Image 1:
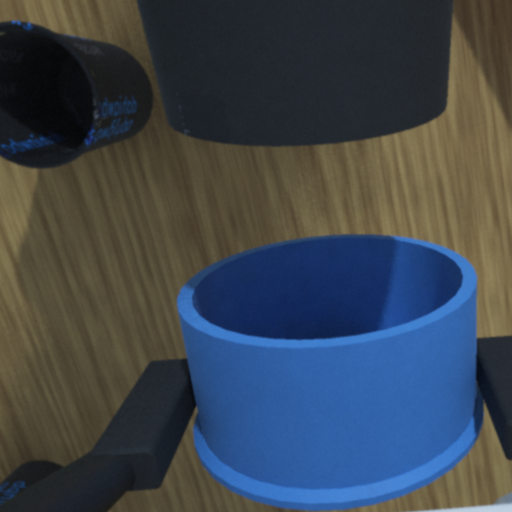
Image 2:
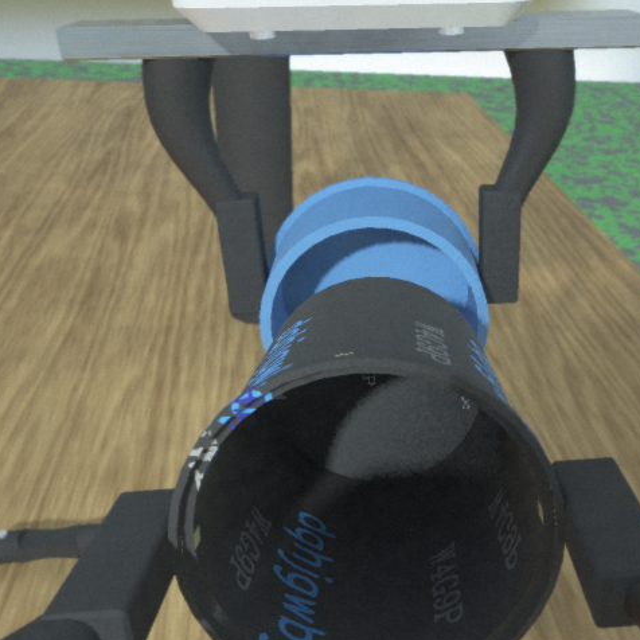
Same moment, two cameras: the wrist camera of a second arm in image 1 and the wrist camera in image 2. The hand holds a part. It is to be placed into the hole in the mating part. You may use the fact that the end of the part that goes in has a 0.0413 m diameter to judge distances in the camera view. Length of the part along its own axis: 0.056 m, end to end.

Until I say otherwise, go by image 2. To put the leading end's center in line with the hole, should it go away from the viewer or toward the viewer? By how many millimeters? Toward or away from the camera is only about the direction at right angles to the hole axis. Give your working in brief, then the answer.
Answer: Image 2: leading end at [377, 384], hole at [375, 327]
Image 1: leading end at [310, 105], hole at [329, 278]
Let g be the gap along the axis, d the offset away from image 2's camera, and s the offset to the right in image 2
s ≈ 0.4 mm
In image 2 it looks 10.7 mm out along the axis: 0.42 g + 0.91 d = 10.7
In image 1 it looks 26.3 mm out along the axis: 0.93 g + 0.36 d + 0.04 s = 26.3
Solving: g = 28.9 mm, d = -1.6 mm
=> away, 1.6 mm
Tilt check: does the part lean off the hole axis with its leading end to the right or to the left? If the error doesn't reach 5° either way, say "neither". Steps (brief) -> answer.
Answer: Leading end at [377, 384]
50 mm back along its center line: [371, 519]
If it were straight, that would be at [378, 563]
The difference has a component of 6.5 px to the left
At about 7.62 px/mm, that's 6.5 / 7.62 = 0.9 mm
Its back end leans asin(0.9 / 50) = 1° that way, so its leading end points to the right
=> neither
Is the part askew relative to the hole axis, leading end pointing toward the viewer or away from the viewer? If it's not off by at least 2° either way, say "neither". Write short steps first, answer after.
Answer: Leading end at [377, 384]
50 mm back along its center line: [371, 519]
If it were straight, that would be at [378, 563]
The difference has a component of 41.3 px toward the viewer
At about 5.97 px/mm, that's 41.3 / 5.97 = 6.9 mm
Its back end leans asin(6.9 / 50) = 8° that way, so its leading end points away from the viewer
=> away
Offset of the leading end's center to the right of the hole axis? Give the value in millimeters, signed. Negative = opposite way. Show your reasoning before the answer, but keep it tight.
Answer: Leading end at [377, 384], hole at [375, 327]
Gap along the axis ≈ 28.7 mm
Pushed straight in, it lands at [377, 321]
Its miss has a component of 2.0 px to the right
Scale that way ≈ 4.58 px/mm
Offset = 2.0 / 4.58 = 0.4 mm
=> 0.4
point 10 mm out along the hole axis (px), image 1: [324, 221]
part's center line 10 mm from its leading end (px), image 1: [303, 34]
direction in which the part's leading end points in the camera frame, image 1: [0.02, 0.87, 0.50]
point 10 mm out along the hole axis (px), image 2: [375, 347]
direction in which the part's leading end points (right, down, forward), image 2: [-0.06, -0.35, 0.94]
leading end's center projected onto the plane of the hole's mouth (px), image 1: [326, 281]
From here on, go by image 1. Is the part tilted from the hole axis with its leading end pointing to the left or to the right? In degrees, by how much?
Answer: 0°
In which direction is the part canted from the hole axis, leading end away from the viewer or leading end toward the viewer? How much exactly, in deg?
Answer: away, 8°
